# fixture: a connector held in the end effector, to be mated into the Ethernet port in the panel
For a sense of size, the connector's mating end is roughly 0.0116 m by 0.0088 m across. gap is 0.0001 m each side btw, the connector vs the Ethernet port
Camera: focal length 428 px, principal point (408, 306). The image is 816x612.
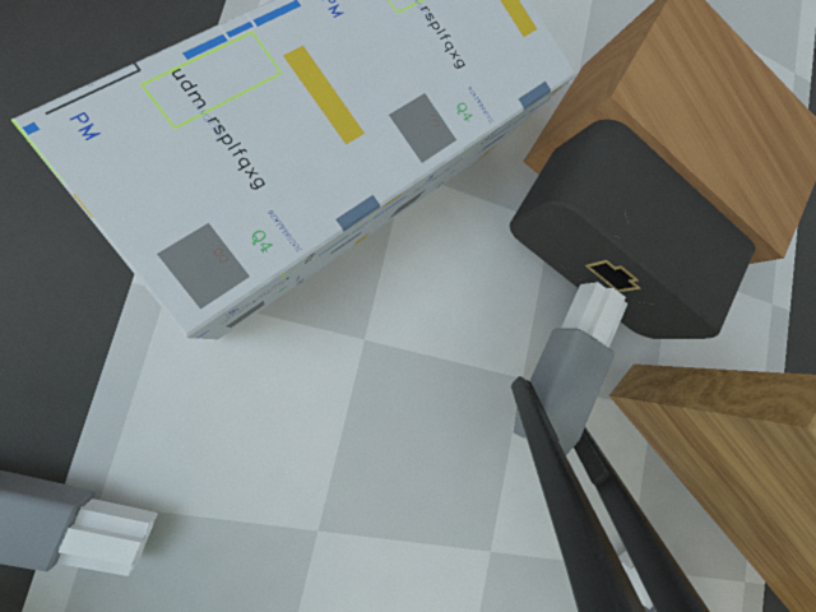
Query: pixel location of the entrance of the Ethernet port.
(612, 276)
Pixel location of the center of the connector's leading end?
(603, 293)
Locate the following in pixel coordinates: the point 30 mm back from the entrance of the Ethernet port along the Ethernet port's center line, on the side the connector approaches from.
(566, 366)
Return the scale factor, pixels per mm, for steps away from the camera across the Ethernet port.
1.7
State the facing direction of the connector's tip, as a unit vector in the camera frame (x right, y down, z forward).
[0.46, -0.86, 0.20]
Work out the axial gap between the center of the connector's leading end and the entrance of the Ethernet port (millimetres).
6
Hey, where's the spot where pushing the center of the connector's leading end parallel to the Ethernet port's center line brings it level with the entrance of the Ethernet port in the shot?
(612, 276)
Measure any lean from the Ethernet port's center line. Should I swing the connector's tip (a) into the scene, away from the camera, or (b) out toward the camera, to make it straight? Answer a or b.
a
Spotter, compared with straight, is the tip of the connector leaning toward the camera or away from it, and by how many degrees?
Toward the camera, 3.1°
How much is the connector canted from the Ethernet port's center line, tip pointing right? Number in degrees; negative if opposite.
-3.3
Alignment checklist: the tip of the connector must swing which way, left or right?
right
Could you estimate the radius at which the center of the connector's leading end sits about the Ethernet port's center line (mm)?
0
